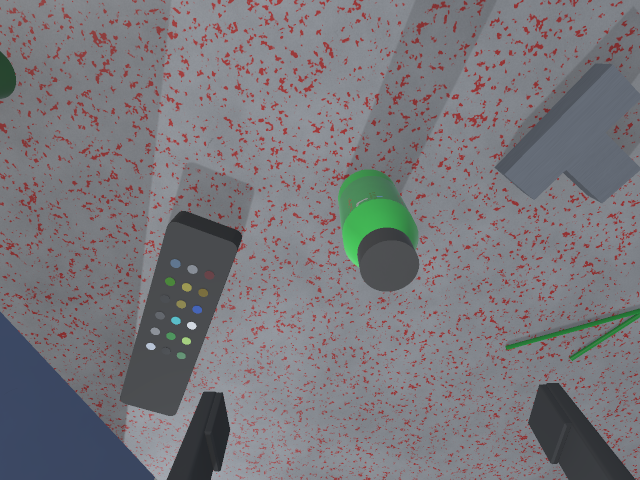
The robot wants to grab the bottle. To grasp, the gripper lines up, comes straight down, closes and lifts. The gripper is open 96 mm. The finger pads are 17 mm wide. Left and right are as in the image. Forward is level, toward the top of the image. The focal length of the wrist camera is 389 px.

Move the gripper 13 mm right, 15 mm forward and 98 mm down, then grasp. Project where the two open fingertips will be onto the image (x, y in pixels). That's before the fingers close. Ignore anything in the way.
[287, 234] and [471, 228]

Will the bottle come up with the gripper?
Yes.
